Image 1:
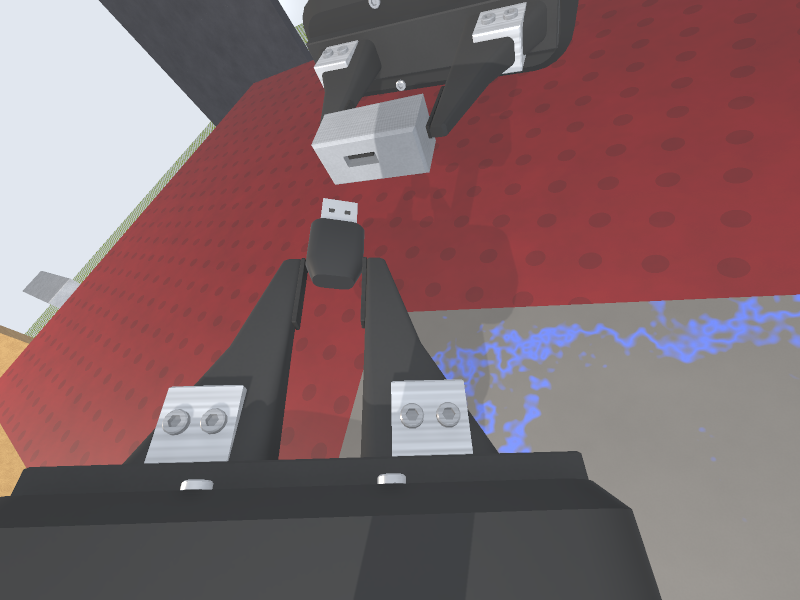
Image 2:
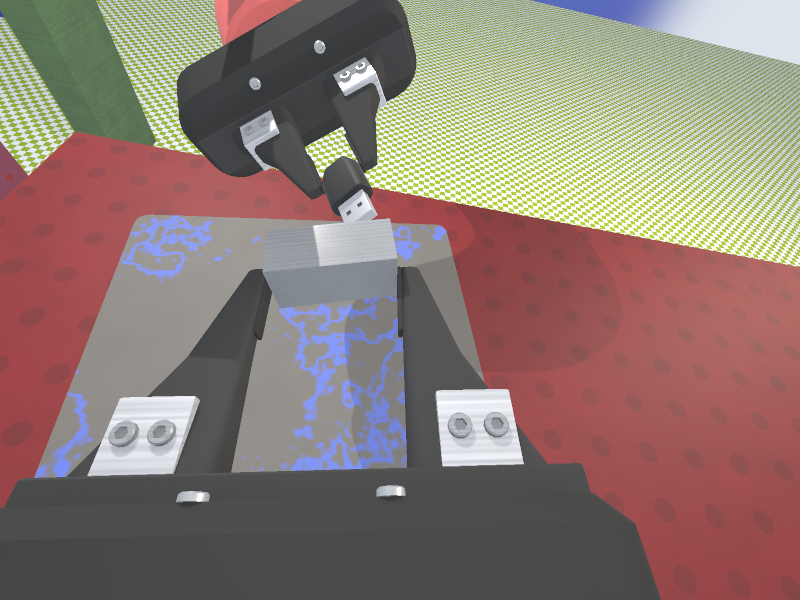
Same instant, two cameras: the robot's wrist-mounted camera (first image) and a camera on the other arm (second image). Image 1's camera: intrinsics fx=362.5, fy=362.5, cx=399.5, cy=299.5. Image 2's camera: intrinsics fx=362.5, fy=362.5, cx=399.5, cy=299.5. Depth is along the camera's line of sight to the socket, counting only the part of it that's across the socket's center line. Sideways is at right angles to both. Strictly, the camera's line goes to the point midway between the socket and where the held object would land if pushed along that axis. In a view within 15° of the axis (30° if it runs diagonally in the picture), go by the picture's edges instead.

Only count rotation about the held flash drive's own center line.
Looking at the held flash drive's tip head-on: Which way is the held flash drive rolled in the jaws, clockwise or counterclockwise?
counterclockwise
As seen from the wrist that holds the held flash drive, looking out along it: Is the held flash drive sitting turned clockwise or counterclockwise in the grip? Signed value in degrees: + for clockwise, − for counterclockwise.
12
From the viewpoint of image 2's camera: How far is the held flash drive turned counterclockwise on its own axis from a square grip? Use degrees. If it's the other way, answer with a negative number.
12
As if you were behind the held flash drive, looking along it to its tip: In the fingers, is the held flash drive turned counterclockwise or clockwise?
clockwise
